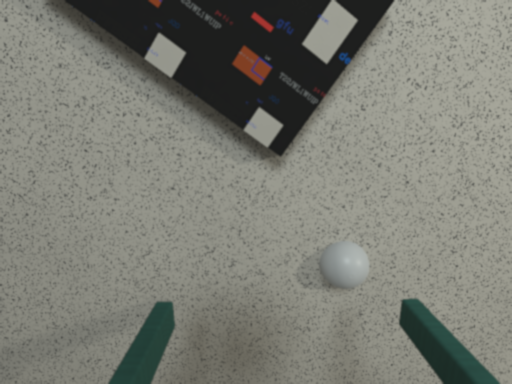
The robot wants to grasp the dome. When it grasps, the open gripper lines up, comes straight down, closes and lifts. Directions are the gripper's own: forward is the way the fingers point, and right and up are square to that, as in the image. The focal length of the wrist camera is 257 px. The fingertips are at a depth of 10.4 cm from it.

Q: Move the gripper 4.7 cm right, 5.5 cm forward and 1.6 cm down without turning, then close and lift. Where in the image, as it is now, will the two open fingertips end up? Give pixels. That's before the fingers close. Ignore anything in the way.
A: (278, 275) and (425, 274)

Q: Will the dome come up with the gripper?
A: No.
